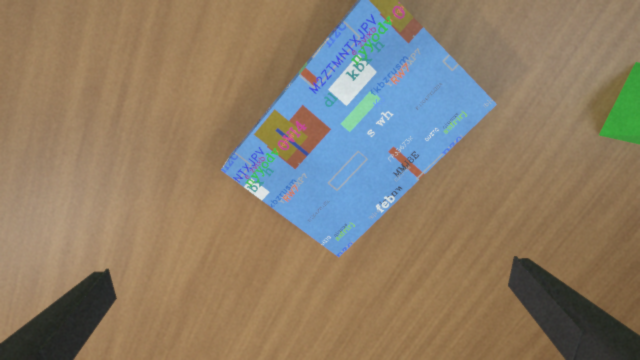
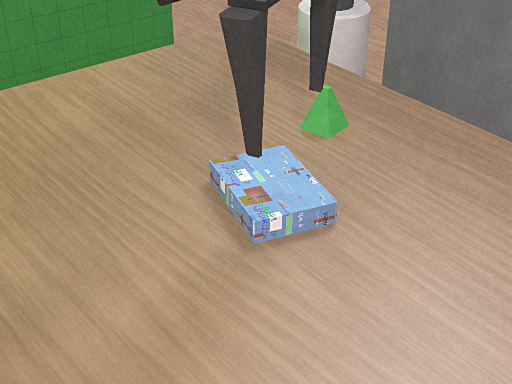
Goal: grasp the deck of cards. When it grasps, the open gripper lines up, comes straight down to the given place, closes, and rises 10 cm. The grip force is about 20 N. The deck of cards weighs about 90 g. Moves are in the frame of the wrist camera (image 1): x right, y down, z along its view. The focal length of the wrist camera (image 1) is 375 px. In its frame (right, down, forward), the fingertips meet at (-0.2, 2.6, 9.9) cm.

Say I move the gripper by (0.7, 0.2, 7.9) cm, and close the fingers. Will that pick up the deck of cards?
No

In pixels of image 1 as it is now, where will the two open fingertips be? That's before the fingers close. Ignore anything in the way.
(220, 241) and (441, 235)

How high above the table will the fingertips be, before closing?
1.0 cm
